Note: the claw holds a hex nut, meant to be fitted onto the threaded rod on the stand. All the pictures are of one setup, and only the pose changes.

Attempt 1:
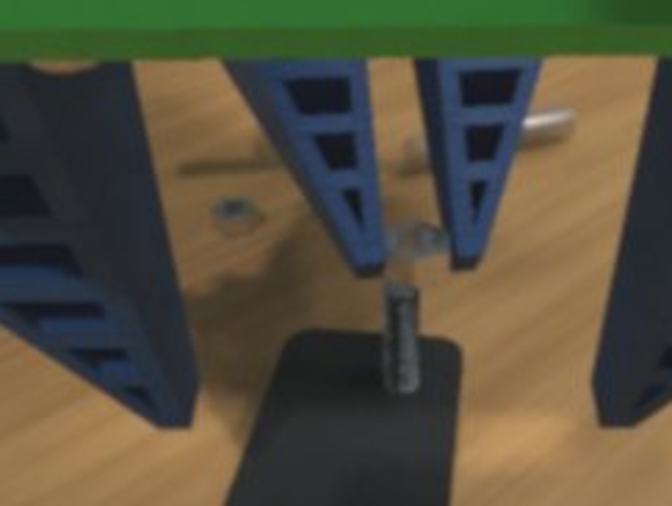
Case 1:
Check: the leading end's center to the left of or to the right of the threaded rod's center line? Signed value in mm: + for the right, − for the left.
+3
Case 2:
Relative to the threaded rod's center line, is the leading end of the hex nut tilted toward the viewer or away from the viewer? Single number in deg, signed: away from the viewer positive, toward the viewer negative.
+3
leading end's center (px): [417, 268]
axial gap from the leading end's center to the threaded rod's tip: 3 mm

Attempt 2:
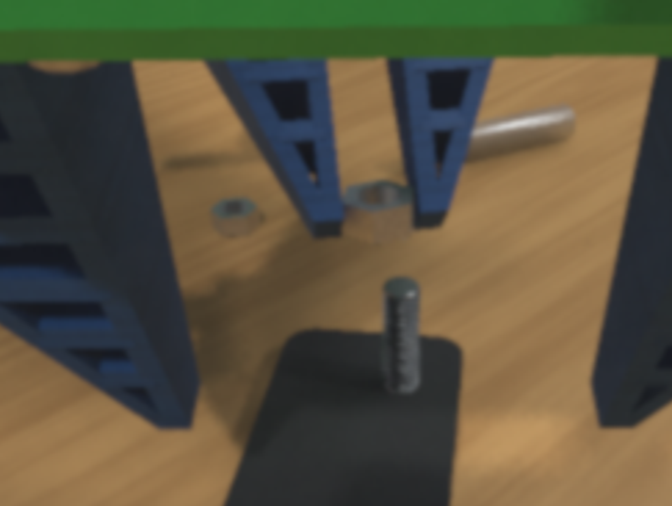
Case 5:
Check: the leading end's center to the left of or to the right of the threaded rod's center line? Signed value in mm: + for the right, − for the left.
-3
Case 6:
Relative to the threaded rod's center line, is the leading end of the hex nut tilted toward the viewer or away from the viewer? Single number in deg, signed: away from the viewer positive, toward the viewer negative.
-3
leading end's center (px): [379, 228]
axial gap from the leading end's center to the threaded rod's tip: 12 mm

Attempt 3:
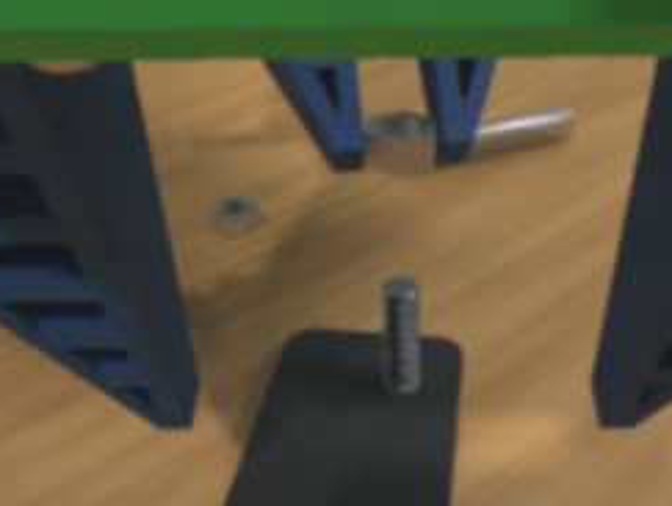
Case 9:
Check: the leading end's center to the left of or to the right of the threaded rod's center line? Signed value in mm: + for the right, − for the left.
0
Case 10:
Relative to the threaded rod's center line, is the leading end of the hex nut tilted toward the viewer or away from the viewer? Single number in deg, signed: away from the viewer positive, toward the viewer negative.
0
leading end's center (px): [400, 161]
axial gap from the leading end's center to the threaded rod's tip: 21 mm

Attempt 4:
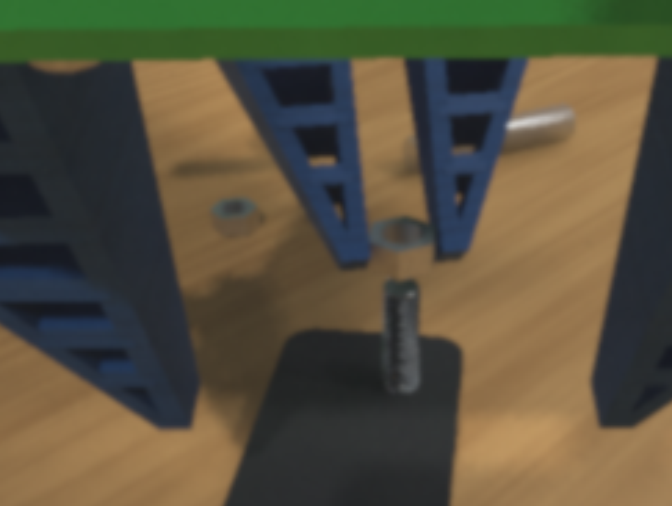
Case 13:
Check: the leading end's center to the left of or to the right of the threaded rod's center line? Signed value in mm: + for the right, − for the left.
0
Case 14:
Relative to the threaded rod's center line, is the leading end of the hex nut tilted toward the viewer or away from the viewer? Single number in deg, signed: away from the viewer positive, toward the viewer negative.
0
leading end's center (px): [402, 262]
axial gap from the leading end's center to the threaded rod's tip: 4 mm

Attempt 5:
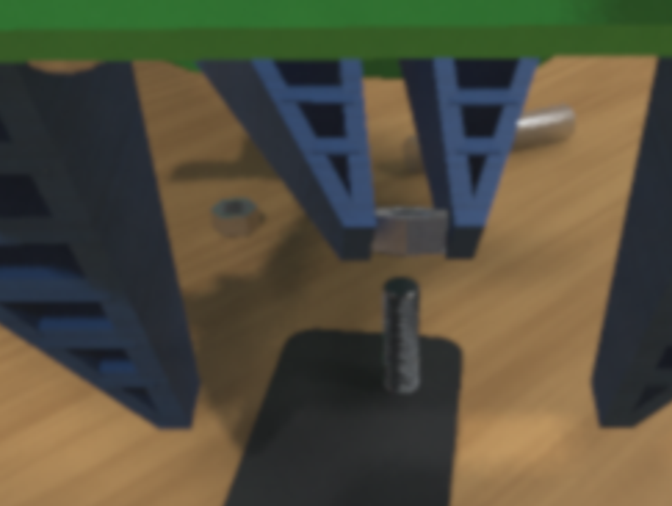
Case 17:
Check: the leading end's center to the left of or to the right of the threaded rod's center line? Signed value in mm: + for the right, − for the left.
+1
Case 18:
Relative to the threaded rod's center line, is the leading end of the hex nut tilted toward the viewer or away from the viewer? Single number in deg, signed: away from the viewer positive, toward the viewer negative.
-20
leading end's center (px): [410, 250]
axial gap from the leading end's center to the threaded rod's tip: 12 mm
